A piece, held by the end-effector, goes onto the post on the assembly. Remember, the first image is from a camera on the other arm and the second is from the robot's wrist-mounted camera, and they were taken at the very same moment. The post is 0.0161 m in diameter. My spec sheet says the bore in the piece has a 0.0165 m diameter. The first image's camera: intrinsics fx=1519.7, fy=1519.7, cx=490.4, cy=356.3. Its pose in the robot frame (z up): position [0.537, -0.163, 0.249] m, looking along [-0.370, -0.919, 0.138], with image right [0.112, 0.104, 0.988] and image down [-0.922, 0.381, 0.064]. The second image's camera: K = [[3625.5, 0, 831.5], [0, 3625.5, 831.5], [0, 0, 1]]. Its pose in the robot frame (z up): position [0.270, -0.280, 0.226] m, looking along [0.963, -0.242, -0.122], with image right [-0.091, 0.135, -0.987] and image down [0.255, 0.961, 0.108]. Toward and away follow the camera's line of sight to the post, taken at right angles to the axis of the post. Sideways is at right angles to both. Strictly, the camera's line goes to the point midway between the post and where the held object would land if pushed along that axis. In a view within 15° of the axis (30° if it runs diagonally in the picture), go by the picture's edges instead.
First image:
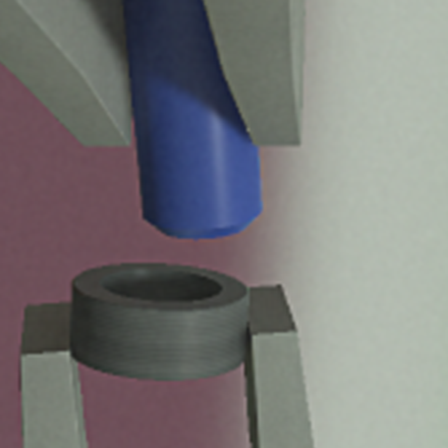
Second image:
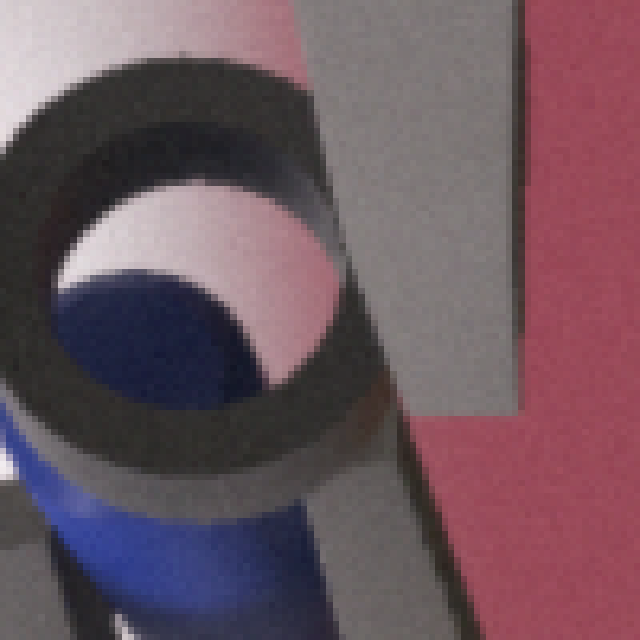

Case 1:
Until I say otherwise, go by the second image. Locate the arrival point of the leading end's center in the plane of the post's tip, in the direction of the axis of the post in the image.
(226, 373)

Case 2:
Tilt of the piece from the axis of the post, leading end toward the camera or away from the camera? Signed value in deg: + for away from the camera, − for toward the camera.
+7

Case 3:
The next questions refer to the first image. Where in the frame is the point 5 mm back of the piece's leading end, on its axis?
(159, 319)

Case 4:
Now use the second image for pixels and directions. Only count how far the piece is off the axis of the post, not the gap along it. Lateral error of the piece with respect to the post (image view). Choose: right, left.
Right

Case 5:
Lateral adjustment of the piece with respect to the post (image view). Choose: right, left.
Left

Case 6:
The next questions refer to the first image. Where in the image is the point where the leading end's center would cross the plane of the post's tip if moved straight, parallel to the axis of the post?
(156, 227)

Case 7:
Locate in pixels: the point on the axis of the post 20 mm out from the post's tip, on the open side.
(214, 361)

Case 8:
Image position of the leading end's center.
(161, 285)

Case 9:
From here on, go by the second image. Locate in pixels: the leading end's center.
(200, 321)

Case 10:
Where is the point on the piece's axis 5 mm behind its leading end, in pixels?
(194, 292)

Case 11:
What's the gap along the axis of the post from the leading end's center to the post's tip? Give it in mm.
8 mm

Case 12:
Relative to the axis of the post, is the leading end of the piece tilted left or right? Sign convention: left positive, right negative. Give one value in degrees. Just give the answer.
+5

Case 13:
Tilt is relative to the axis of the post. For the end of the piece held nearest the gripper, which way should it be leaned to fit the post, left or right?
left

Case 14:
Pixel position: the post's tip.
(120, 382)

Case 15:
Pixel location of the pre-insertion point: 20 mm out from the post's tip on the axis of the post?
(42, 248)

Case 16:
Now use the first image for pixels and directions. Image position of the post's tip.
(203, 225)

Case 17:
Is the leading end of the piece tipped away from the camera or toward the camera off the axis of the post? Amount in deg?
Away, 4 degrees
